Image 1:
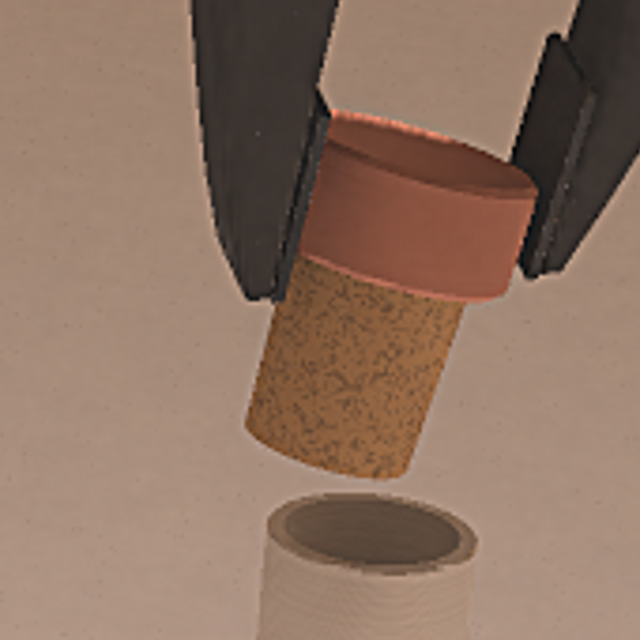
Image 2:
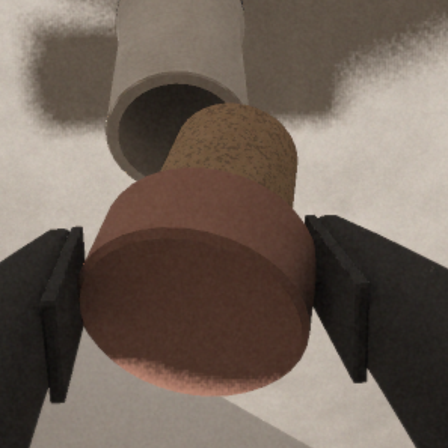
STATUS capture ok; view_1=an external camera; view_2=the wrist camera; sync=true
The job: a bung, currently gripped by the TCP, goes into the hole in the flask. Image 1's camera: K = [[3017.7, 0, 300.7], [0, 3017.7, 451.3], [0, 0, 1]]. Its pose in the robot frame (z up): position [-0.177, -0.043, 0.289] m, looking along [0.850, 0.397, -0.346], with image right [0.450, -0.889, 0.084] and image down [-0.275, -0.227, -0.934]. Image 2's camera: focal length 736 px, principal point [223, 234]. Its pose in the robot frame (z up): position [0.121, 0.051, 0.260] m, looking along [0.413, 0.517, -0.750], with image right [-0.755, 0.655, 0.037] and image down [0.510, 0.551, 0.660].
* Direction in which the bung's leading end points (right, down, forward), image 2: [0.17, -0.64, 0.75]
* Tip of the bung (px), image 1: [326, 445]
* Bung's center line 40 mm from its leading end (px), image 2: [191, 315]
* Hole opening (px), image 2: [178, 137]

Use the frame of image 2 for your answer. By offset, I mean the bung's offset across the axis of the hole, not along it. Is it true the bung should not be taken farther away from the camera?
No

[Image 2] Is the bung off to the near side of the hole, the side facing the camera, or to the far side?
near

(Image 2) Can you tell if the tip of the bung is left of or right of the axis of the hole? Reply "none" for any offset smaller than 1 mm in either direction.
Right

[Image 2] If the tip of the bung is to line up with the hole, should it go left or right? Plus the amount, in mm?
Left, 10.8 mm

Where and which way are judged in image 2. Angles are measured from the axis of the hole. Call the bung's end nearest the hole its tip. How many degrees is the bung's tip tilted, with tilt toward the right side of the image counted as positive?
12°

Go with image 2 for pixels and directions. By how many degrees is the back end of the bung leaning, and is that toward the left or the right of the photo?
12°, toward the left.
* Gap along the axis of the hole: 15.3 mm
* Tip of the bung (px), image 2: [235, 157]
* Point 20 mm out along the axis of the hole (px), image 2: [178, 198]
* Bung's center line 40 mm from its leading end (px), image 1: [412, 162]
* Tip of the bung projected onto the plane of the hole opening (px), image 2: [232, 112]
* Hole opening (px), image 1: [372, 530]
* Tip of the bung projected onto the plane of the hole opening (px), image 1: [316, 551]
